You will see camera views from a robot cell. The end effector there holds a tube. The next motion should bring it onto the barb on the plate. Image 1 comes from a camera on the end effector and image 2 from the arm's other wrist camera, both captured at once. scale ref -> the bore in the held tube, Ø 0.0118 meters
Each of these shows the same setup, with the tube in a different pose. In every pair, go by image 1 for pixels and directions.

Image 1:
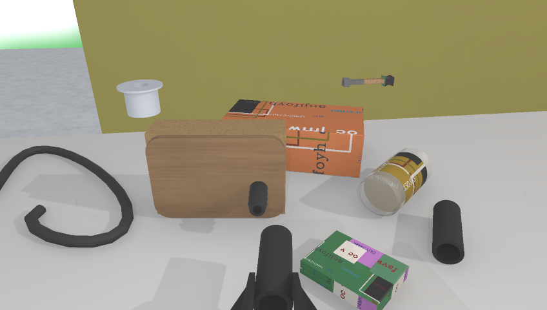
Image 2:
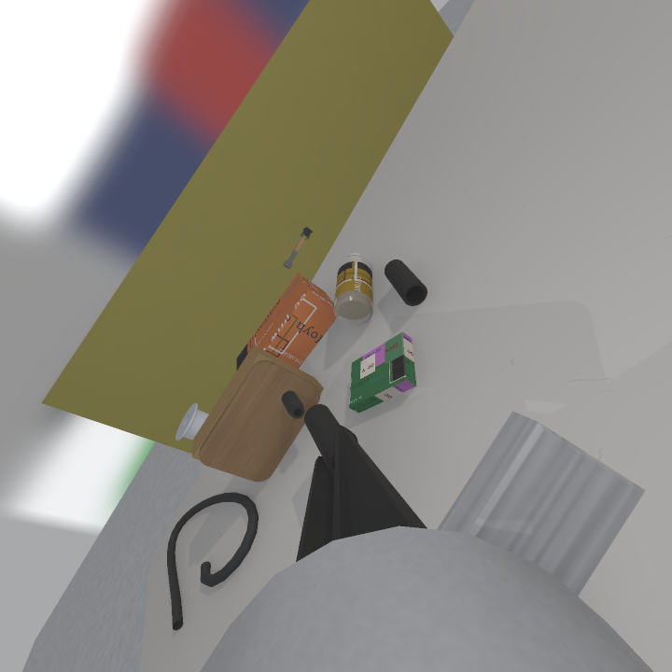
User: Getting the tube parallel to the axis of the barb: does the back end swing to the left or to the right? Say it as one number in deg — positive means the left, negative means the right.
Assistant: -2

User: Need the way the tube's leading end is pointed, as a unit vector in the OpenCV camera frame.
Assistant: [0.04, -0.44, 0.90]

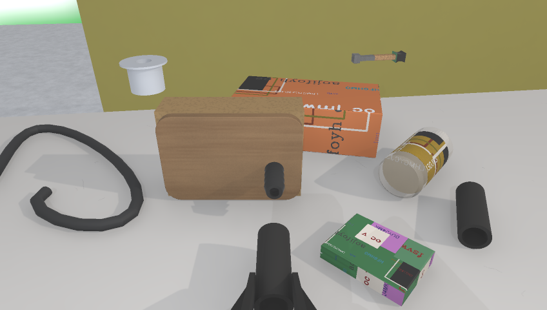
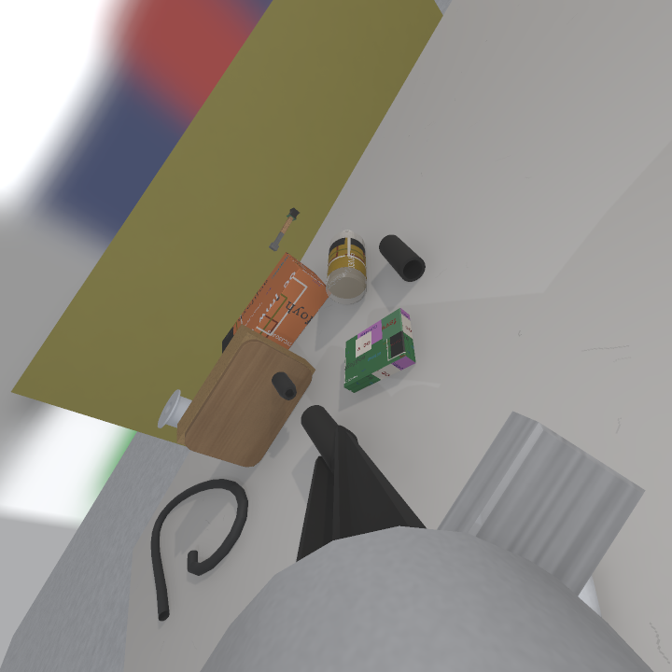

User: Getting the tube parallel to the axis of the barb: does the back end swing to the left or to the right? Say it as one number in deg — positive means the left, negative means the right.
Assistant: 0

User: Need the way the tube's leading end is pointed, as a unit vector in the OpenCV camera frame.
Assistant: [0.00, -0.50, 0.87]

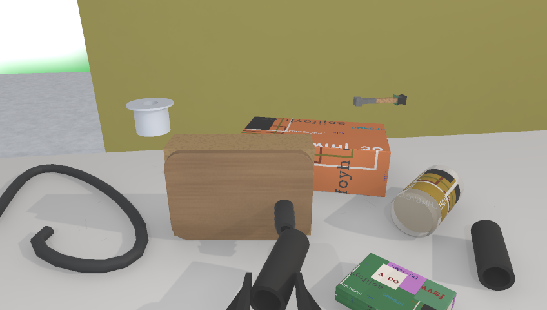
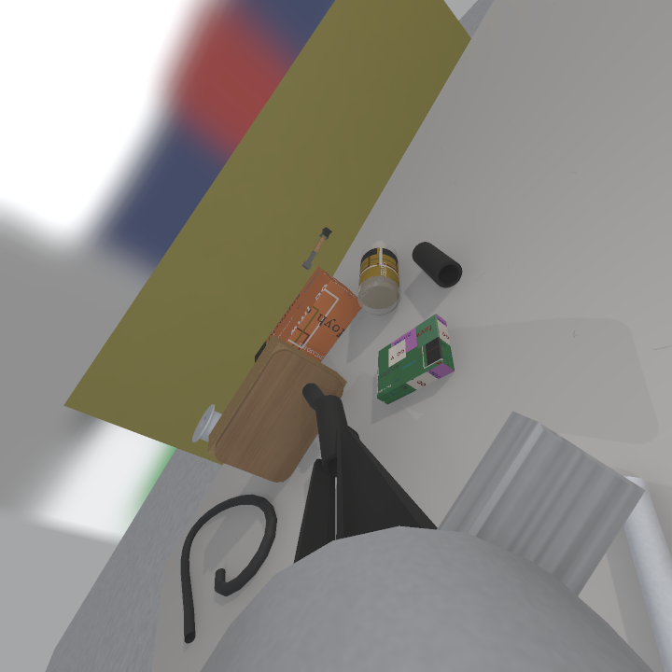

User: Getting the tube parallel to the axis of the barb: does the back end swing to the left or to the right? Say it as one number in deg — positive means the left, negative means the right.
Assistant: -18

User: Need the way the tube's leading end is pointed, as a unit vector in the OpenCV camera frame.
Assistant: [0.31, -0.36, 0.88]

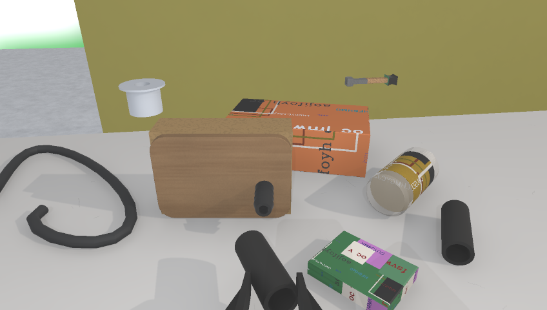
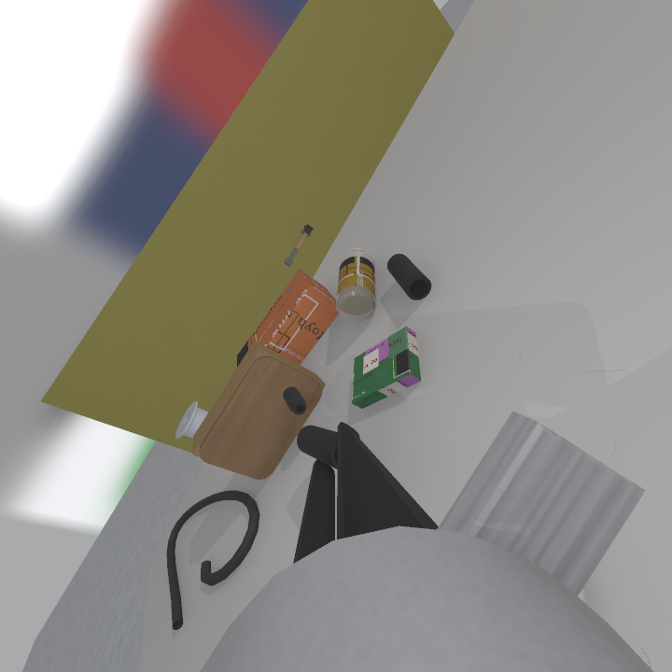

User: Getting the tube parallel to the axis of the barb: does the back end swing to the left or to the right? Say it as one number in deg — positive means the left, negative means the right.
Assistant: +21

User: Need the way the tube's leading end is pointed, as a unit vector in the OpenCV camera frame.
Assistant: [-0.36, -0.32, 0.88]

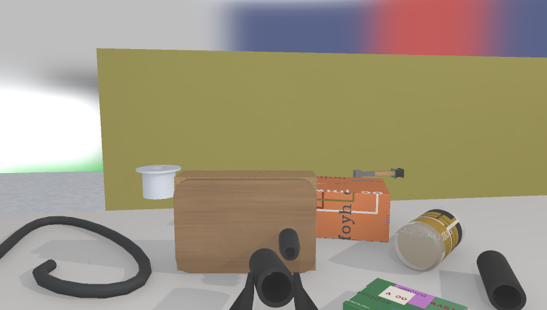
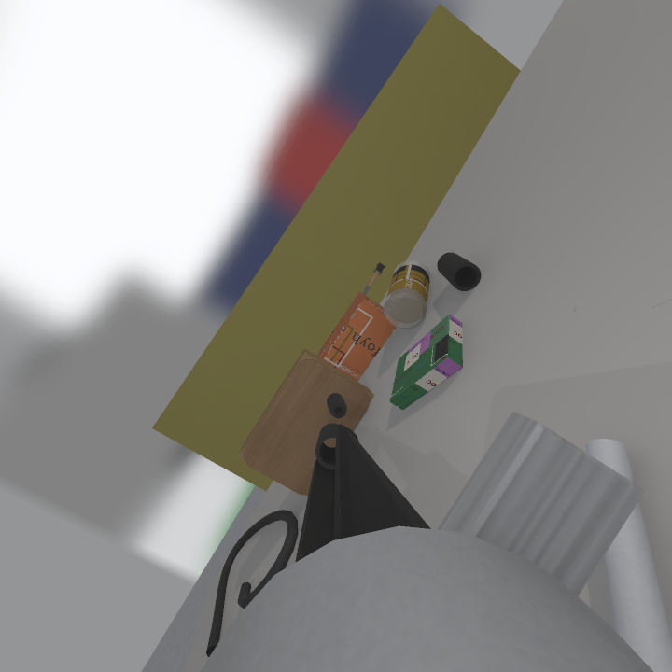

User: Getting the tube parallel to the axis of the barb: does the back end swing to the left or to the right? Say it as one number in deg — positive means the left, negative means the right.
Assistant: +8

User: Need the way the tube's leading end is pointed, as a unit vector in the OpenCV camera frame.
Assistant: [-0.14, 0.07, 0.99]
